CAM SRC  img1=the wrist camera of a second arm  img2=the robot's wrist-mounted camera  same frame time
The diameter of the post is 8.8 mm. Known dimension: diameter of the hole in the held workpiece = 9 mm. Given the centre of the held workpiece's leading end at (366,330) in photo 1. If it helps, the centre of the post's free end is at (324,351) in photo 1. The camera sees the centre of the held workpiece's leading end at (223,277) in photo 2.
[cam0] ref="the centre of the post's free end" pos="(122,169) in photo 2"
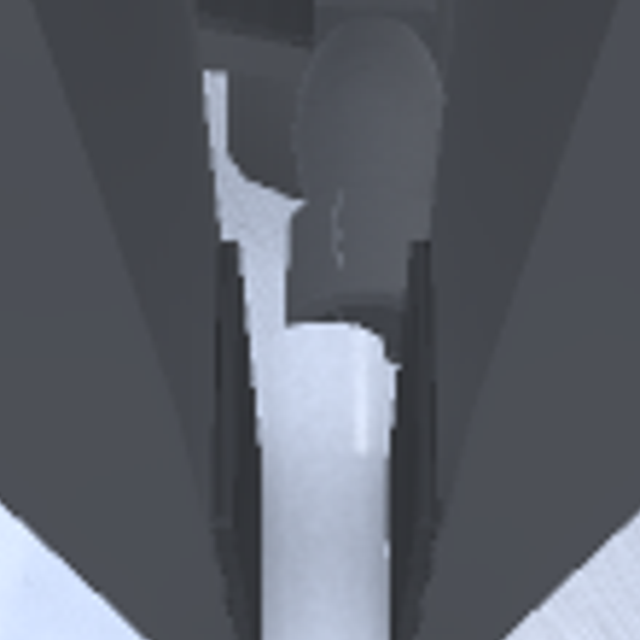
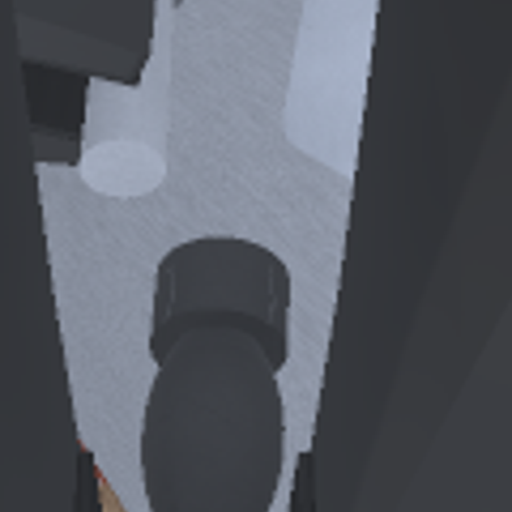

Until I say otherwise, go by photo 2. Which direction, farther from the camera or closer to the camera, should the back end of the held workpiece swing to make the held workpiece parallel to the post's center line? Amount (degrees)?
Closer, 1 degree

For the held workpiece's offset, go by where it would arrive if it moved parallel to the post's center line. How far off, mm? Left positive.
-10.6 mm

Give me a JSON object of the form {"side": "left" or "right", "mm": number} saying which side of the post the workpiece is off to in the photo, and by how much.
{"side": "right", "mm": 10.6}

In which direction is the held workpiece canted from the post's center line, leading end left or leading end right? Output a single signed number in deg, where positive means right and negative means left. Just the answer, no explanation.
+2

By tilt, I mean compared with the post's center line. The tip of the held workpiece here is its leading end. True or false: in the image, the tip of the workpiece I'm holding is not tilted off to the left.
True

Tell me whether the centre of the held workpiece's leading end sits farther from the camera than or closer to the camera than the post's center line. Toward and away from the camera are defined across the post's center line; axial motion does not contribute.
Farther

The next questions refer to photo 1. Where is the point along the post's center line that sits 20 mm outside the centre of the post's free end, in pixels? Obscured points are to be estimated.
(324,141)

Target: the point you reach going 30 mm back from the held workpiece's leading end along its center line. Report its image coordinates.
(373,60)

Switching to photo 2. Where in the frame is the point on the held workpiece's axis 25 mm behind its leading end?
(211,470)

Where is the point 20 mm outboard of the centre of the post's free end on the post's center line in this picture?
(112,303)

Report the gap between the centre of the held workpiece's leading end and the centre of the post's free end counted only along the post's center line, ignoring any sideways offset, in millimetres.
9.3 mm

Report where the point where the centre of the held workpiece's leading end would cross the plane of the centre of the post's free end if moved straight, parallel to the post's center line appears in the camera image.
(223,219)

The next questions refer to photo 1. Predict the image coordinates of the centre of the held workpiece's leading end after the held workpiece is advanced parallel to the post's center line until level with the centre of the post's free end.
(367,427)

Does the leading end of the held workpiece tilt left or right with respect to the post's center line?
Left

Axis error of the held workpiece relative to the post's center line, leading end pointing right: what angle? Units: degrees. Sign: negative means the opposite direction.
-2
